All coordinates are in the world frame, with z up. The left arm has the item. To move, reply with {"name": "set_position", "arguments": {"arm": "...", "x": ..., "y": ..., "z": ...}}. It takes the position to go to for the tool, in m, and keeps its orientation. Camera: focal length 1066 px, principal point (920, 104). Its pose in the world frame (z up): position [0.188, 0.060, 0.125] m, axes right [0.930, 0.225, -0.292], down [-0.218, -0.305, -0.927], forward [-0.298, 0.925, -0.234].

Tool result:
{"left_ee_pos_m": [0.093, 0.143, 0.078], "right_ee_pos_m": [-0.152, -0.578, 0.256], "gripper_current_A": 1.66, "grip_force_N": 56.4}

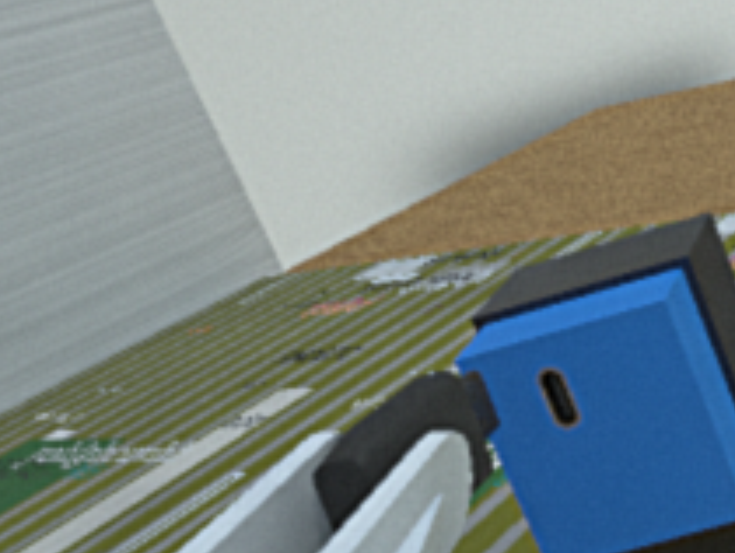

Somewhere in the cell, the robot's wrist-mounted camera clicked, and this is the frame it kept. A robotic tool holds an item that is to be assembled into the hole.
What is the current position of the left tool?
[0.093, 0.143, 0.078]
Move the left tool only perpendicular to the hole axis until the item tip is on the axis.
{"name": "set_position", "arguments": {"arm": "left", "x": 0.093, "y": 0.143, "z": 0.068}}
